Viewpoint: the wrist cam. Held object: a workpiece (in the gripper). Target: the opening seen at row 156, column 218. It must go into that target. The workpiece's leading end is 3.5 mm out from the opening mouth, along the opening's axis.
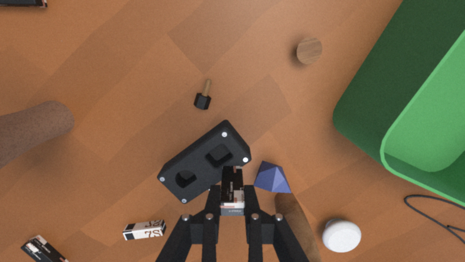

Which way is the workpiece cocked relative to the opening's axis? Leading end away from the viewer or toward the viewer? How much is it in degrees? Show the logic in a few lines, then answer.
Leading end at [232, 171]
50 mm back along its center line: [232, 205]
If it were straight, that would be at [232, 205]
The difference has a component of 0.1 px away from the viewer
At about 1.07 px/mm, that's 0.1 / 1.07 = 0.1 mm
Its tail end leans asin(0.1 / 50) = 0° that way
=> 0°
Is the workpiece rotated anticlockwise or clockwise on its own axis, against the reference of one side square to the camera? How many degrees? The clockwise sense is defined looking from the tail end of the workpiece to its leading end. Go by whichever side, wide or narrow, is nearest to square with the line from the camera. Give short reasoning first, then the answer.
Across its leading end, its midline runs from [223, 171] to [240, 171]
Square to the camera, that would run from [223, 171] to [240, 171]
So it's rolled about 0°
=> 0°
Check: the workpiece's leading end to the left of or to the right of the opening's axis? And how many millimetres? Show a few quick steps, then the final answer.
Leading end at [232, 171], opening at [218, 156]
Gap along the axis ≈ 3.5 mm
Pushed straight in, it lands at [232, 169]
Its miss has a component of 14.3 px to the right
Scale that way ≈ 1.02 px/mm
Offset = 14.3 / 1.02 = 14.0 mm
=> Right, 14.0 mm
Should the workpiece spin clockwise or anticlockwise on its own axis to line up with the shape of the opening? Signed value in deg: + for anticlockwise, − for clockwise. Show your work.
Across its leading end, its midline runs from [223, 171] to [240, 171]
Matched to the opening, that would run from [225, 176] to [239, 166]
So it's rolled about 37° clockwise
=> 37
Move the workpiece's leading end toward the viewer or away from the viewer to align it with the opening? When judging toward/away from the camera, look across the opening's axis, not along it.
Toward
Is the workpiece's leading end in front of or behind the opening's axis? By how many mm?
Behind, 13.3 mm
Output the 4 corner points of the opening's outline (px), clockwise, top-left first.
[204, 156], [222, 143], [233, 157], [215, 169]
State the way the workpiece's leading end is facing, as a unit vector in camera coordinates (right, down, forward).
[0.00, -0.36, 0.93]
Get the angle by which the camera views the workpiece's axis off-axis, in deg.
31°
